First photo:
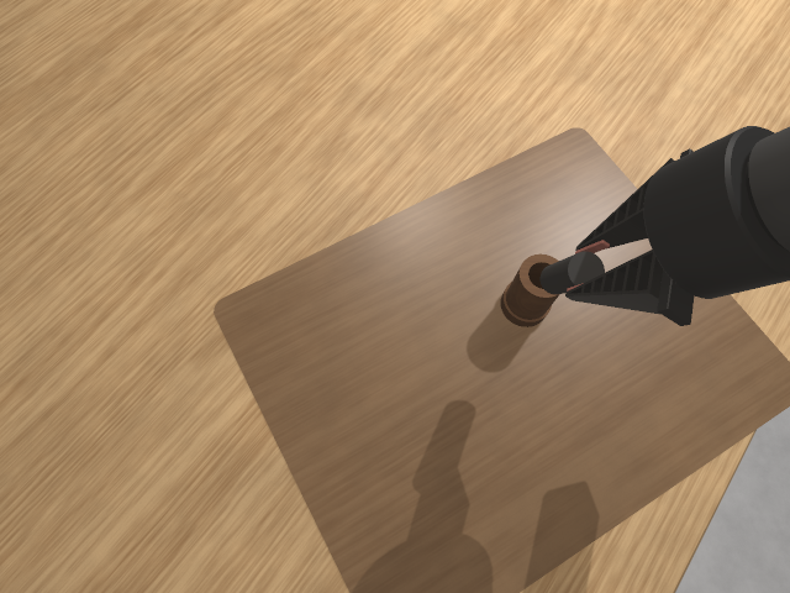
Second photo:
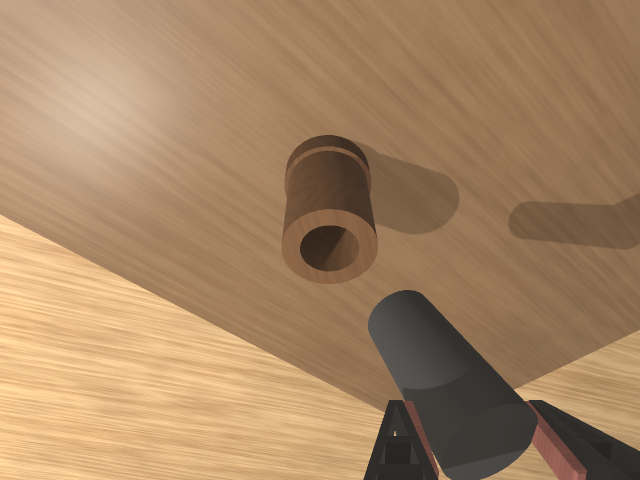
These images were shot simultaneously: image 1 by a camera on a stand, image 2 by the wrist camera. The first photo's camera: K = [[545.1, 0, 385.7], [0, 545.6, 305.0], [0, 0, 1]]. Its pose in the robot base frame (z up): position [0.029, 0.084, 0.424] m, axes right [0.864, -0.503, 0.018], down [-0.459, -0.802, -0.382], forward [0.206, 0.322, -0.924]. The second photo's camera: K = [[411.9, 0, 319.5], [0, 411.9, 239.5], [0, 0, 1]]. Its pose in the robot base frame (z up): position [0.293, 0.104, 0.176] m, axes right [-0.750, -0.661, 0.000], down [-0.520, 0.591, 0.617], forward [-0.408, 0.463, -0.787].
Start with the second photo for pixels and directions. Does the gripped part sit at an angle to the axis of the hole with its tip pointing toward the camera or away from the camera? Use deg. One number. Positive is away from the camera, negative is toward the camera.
9

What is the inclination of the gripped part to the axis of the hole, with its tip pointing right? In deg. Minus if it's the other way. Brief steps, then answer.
Tip at (399, 318)
30 mm back along its center line: (453, 393)
If it were straight, that would be at (418, 412)
The difference has a component of 36.2 px right
At about 4.19 px/mm, that's 36.2 / 4.19 = 8.6 mm
Its rear end leans asin(8.6 / 30) = 17° that way, so its tip points left
=> -17

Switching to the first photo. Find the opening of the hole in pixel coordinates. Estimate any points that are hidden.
(543, 275)

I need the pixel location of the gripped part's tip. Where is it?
(554, 279)

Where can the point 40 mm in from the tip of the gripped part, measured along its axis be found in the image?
(582, 271)

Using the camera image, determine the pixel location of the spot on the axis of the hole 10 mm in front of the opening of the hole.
(547, 269)

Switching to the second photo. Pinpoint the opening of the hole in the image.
(329, 249)

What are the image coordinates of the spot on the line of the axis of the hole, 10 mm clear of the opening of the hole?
(330, 267)

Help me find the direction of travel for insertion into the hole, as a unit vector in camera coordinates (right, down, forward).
[0.00, -0.62, 0.79]

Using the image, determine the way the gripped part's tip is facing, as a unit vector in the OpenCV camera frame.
[-0.26, -0.43, 0.86]

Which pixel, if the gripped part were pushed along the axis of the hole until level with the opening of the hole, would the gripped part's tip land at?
(384, 245)

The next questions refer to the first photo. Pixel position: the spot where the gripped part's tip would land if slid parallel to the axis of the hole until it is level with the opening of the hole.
(540, 300)

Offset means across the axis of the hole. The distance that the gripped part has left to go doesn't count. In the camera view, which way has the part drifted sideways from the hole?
To the left

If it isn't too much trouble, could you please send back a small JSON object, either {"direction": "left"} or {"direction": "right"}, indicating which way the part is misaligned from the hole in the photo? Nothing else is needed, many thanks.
{"direction": "left"}

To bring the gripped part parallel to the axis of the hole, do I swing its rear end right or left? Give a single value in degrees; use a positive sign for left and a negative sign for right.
6
